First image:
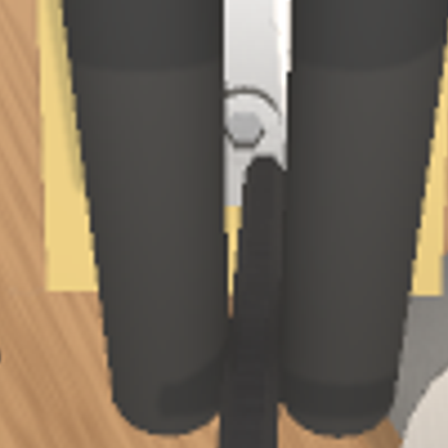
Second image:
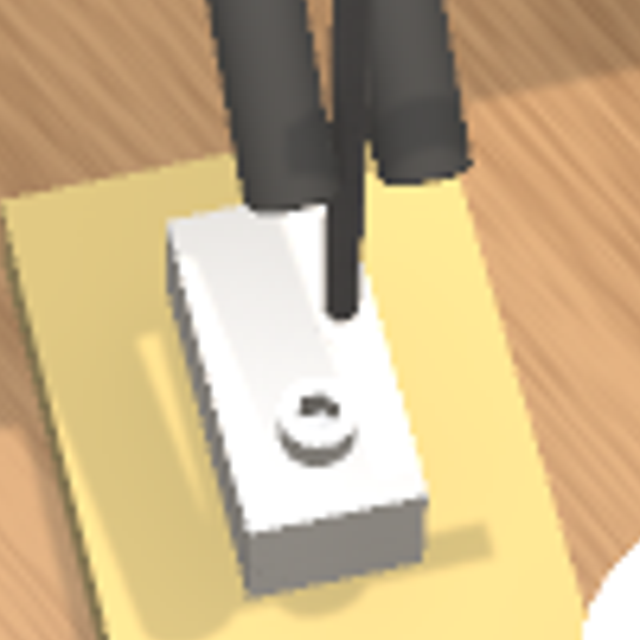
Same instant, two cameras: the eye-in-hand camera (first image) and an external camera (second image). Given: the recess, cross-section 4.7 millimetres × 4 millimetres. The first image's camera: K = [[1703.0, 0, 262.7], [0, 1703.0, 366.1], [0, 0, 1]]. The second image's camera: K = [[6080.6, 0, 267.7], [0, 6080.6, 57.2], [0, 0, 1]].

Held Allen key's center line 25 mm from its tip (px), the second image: [345, 205]
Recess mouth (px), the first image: [244, 130]
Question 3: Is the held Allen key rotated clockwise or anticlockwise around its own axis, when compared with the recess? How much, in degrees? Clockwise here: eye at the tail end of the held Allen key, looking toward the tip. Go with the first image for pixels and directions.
Unclear from this view: somewhere between 21.0° clockwise and 9.0° anticlockwise. A closer look or another angle would help.
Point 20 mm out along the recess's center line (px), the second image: [321, 322]
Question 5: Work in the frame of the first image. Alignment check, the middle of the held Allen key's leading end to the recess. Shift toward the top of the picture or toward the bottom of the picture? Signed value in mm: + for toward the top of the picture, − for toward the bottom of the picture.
0
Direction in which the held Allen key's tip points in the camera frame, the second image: [-0.01, 0.43, 0.90]
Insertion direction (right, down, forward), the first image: [0.00, -0.33, 0.94]
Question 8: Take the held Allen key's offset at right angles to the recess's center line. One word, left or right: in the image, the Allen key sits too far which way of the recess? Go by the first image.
right
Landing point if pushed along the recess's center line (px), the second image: [336, 404]
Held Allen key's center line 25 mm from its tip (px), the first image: [259, 259]
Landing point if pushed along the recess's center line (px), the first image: [264, 127]
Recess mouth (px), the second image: [317, 411]
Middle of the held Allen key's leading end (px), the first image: [264, 171]
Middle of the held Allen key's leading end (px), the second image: [340, 307]
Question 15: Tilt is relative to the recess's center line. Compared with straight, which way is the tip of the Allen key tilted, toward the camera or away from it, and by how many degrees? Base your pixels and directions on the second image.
Away from the camera, 4.3°
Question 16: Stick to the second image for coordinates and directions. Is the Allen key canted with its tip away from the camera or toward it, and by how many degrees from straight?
Tip away from the camera, 4.3°
